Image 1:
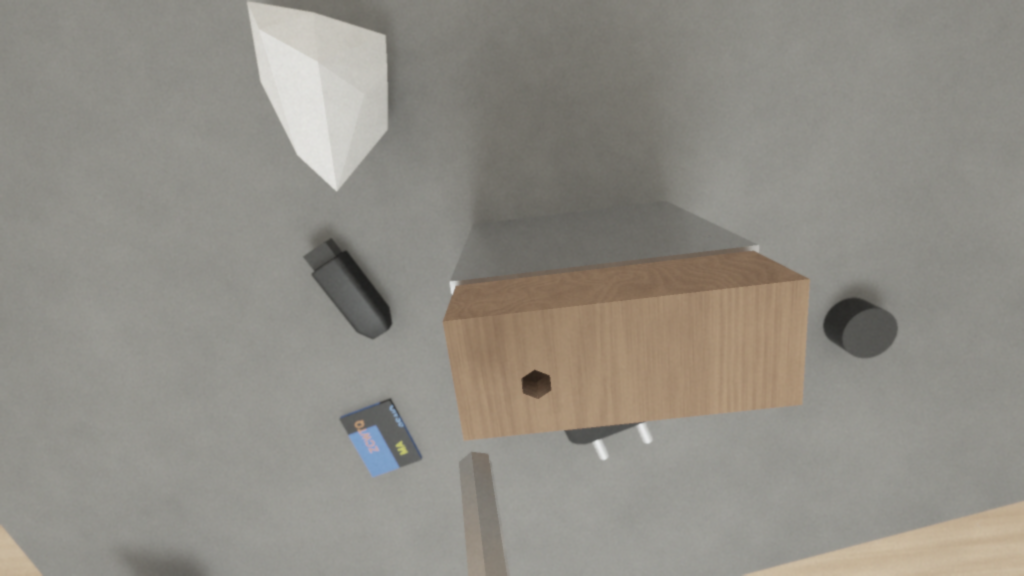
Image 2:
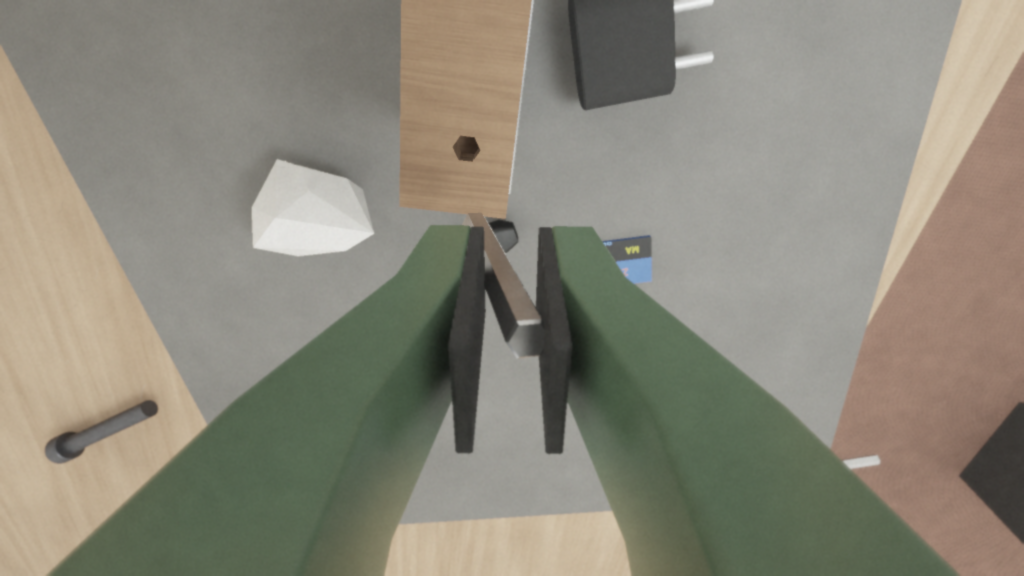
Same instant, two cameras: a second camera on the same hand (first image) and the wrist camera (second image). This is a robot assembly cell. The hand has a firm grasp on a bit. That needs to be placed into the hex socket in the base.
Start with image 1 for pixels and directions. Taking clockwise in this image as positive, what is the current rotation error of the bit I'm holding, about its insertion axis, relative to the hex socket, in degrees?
-6°

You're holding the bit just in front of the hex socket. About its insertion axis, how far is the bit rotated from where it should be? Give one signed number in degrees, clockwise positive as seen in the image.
-6°

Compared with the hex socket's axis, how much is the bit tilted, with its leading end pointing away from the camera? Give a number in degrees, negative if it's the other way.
-9

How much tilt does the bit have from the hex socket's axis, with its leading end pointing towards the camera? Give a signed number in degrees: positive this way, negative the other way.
9

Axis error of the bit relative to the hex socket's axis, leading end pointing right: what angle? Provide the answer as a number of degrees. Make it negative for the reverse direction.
-9

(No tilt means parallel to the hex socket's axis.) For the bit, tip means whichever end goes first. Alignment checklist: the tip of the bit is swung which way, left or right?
left

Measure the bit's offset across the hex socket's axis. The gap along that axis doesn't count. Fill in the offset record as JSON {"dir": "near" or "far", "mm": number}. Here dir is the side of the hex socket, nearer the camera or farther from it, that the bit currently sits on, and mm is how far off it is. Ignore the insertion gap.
{"dir": "far", "mm": 6}

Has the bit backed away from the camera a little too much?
Yes
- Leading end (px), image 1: (475, 462)
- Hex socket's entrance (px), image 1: (536, 384)
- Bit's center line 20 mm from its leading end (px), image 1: (488, 571)
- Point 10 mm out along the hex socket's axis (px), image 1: (538, 411)
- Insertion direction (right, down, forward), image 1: [0.00, -0.31, 0.95]
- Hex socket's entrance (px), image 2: (466, 148)
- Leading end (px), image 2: (474, 224)
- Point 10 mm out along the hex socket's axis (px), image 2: (462, 160)
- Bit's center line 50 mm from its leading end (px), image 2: (521, 324)
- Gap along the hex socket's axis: 17 mm
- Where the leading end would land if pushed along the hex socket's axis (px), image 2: (479, 197)
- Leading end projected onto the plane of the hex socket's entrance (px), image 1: (481, 408)
